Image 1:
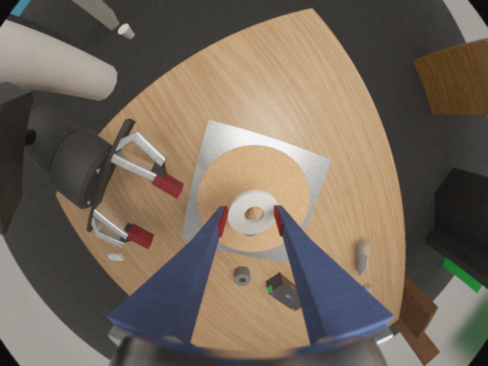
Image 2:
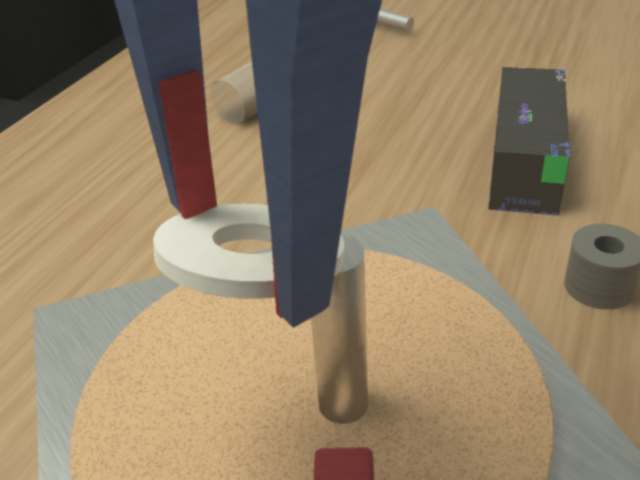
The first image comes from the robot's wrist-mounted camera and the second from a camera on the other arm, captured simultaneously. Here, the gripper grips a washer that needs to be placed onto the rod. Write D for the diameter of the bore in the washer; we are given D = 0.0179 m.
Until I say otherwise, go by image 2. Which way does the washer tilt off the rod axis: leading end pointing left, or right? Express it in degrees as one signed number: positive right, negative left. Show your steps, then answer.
Leading end at (249, 254)
10 mm back along its center line: (251, 215)
If it were straight, that would be at (244, 220)
The difference has a component of 6.3 px right
At about 4.34 px/mm, that's 6.3 / 4.34 = 1.5 mm
Its back end leans asin(1.5 / 10) = 9° that way, so its leading end points left
So: -9

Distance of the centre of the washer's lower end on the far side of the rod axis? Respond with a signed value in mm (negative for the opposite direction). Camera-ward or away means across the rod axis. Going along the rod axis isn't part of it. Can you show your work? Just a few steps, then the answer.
Image 2: leading end at (249, 254), rod at (334, 253)
Image 1: leading end at (253, 212), rod at (250, 230)
Let g be the gap along the axis, d the offset away from image 2's camera, and s the offset to the right in image 2
s ≈ -21.0 mm
In image 2 it looks 0.8 mm out along the axis: 0.78 g + 0.63 d + 0.04 s = 0.8
In image 1 it looks 4.5 mm across the axis (right is positive): 0.78 d - 0.63 s = 4.5
Solving: g = 11.1 mm, d = -11.2 mm
So: -11.2

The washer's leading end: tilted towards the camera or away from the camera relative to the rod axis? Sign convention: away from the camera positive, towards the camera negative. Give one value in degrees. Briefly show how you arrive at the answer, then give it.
If it were straight, the washer would be seen about 52° from end-on
It's seen about 65° from end-on
Its back end leans 65 - 52 = 13° away from the camera, so its leading end points towards the camera
So: -13
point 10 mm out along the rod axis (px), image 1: (251, 235)
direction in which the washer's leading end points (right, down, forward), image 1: [-0.16, -0.45, 0.88]
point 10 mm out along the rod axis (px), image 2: (332, 222)
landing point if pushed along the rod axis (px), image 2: (255, 290)
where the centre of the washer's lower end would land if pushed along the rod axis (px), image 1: (252, 207)
